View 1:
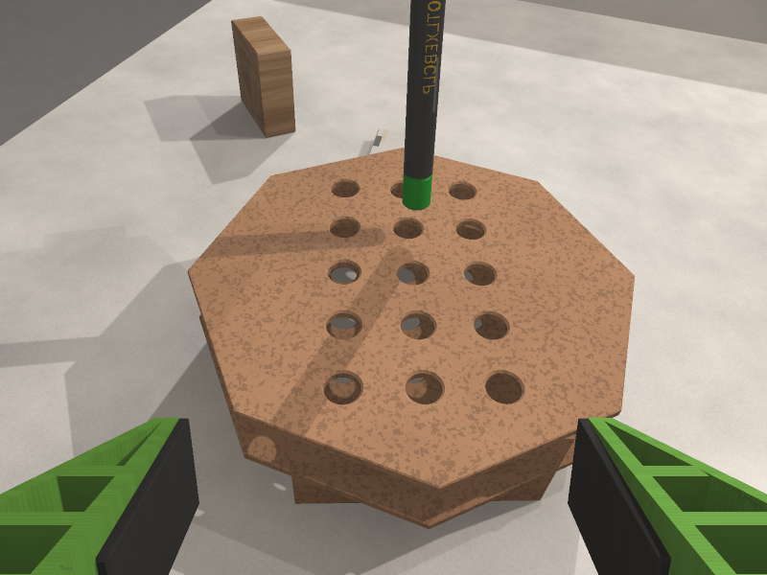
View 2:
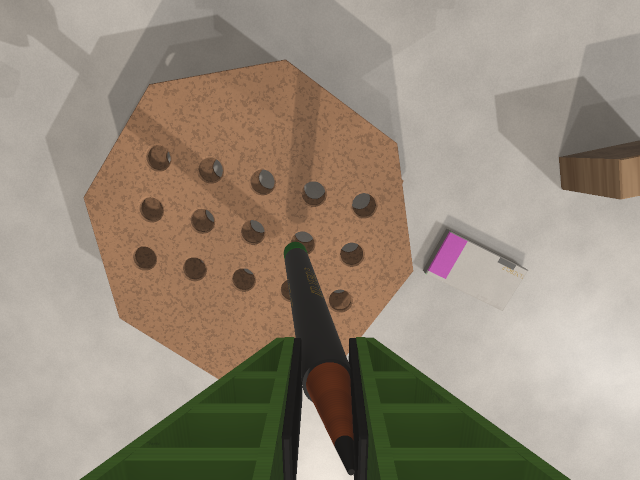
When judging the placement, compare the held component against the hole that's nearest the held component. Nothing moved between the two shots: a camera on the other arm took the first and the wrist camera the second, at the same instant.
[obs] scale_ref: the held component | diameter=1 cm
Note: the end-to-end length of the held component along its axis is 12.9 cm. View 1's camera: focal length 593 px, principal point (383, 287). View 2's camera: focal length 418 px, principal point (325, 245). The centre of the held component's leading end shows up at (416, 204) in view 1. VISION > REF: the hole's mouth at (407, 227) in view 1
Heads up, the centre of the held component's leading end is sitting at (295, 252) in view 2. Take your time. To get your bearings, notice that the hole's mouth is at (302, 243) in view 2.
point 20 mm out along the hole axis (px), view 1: (412, 183)
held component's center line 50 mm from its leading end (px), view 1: (424, 61)
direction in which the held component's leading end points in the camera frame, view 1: [-0.02, 0.78, 0.63]
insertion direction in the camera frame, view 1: [-0.05, 0.69, 0.72]
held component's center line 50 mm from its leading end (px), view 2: (304, 289)
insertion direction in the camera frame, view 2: [0.00, -0.23, 0.97]
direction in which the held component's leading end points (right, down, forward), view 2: [-0.13, -0.22, 0.97]
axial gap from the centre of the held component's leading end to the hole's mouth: 12.8 mm
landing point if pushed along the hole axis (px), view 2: (296, 245)
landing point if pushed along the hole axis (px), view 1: (412, 231)
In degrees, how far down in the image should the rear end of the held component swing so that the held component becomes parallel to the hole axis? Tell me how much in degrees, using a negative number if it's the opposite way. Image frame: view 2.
0
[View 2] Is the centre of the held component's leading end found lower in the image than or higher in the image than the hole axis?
lower
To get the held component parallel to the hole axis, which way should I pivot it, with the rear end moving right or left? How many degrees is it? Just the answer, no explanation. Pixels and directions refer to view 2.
left, 7 deg
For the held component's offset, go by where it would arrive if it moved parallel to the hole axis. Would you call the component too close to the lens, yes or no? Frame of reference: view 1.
Yes
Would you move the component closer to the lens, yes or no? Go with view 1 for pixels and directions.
No
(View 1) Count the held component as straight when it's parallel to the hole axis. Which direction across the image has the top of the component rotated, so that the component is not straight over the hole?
Left
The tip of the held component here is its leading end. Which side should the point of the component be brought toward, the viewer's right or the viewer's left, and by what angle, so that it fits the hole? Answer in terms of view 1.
The viewer's left, 3°
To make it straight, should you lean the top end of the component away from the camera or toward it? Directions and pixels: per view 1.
toward
